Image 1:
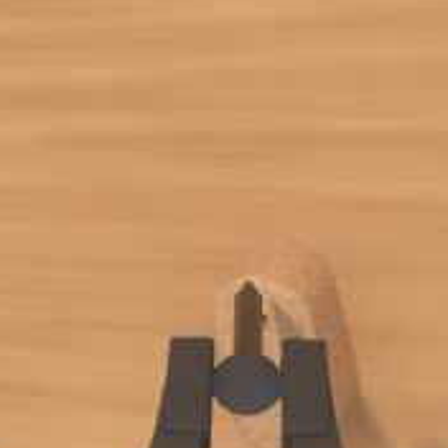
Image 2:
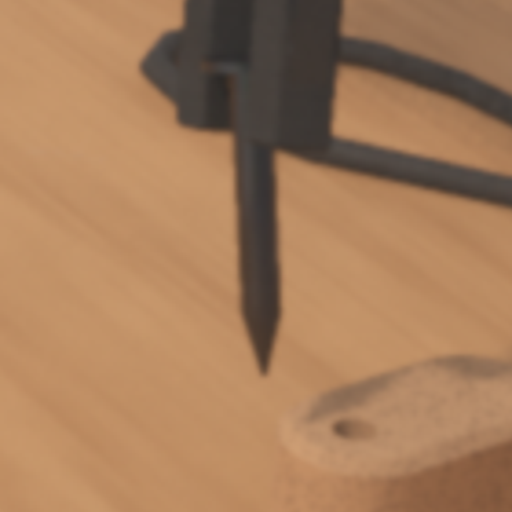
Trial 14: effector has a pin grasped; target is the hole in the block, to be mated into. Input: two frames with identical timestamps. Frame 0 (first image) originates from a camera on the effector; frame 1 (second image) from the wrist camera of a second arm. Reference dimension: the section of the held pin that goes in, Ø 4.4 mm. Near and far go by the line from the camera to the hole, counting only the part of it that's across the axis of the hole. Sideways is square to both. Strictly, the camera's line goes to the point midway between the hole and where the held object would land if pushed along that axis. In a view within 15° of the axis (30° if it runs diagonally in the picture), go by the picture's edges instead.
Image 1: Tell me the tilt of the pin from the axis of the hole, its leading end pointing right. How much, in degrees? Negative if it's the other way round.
-14.7

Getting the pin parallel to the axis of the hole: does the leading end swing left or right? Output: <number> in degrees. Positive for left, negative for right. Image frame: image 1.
-14.7

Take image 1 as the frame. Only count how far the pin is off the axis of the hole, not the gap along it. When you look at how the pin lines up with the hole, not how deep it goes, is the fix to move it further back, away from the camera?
Yes

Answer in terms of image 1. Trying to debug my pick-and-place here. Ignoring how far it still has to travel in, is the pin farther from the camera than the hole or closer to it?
Closer

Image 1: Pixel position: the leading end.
(248, 281)

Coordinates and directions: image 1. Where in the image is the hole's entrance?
(254, 321)

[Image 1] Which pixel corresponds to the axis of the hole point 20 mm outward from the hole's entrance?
(217, 378)

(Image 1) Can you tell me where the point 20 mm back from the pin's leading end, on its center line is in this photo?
(247, 343)

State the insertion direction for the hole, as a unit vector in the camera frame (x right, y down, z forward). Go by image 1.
[0.35, -0.42, 0.84]

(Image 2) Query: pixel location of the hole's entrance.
(354, 429)

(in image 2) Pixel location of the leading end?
(264, 376)

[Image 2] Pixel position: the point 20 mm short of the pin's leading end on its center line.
(255, 180)

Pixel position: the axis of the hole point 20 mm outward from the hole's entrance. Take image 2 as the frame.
(372, 255)

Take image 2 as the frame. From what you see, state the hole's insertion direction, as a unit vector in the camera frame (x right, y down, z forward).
[-0.12, 0.79, 0.60]

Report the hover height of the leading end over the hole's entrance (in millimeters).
7.3

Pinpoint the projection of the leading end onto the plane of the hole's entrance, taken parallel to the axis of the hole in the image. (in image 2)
(259, 439)

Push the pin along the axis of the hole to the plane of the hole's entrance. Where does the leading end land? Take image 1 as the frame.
(261, 263)

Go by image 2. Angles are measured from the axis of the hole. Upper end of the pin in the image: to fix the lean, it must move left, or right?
right

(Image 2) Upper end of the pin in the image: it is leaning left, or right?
left

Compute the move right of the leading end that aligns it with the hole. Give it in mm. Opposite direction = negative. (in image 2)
10.0

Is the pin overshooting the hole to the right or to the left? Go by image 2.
left
